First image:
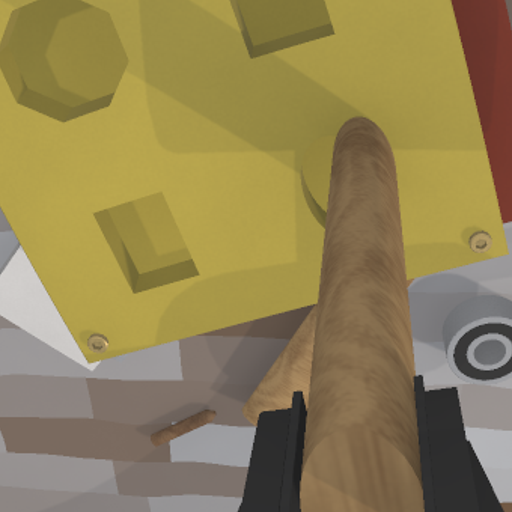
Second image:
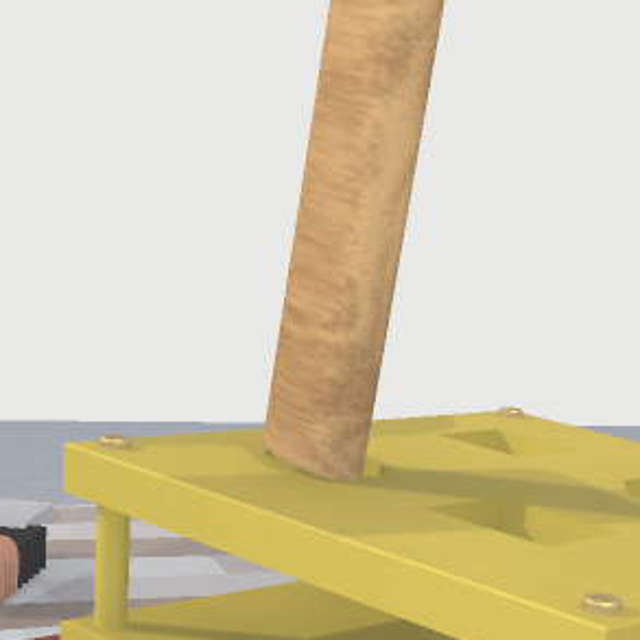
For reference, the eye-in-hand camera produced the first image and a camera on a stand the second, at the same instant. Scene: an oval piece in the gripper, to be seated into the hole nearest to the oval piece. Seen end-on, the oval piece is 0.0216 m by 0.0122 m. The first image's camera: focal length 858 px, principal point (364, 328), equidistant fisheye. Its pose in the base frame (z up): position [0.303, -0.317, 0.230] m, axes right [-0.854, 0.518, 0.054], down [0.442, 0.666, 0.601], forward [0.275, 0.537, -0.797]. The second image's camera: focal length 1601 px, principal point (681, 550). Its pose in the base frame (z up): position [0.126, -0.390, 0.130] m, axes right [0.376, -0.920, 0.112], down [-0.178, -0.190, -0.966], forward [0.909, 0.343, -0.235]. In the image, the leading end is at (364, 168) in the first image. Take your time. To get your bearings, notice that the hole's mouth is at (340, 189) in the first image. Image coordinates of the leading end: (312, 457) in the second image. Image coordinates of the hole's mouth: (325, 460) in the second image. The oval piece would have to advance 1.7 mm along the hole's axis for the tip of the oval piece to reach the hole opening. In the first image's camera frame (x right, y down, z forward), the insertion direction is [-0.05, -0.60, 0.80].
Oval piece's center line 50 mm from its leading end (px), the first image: (364, 286)
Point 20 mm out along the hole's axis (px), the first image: (343, 240)
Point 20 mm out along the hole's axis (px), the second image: (333, 336)
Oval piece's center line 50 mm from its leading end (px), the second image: (364, 136)
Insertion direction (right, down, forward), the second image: [-0.11, 0.97, 0.24]
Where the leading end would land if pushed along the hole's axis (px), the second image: (311, 468)
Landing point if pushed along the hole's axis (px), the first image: (364, 164)
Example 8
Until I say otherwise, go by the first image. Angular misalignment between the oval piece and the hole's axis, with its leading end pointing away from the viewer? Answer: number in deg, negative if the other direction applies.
7
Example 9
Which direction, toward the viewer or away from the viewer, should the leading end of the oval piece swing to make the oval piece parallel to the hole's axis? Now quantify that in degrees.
Toward, 7 degrees
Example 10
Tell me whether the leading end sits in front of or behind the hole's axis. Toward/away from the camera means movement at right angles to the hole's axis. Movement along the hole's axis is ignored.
In front
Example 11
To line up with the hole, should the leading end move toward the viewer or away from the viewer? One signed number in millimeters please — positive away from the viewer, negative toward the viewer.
5
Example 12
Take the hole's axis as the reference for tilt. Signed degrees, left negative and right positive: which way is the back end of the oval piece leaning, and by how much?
-3°
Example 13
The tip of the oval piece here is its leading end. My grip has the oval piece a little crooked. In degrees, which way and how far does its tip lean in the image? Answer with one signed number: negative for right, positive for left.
-3°
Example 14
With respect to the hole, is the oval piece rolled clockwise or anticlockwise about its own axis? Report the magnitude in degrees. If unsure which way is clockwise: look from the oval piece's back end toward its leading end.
Clockwise, 7 degrees
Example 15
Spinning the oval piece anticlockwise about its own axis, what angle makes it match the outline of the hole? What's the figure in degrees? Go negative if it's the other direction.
7
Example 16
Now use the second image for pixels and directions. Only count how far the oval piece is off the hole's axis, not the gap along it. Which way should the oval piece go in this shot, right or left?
It should go right.
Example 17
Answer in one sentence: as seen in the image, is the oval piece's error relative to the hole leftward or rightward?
Its error is leftward.
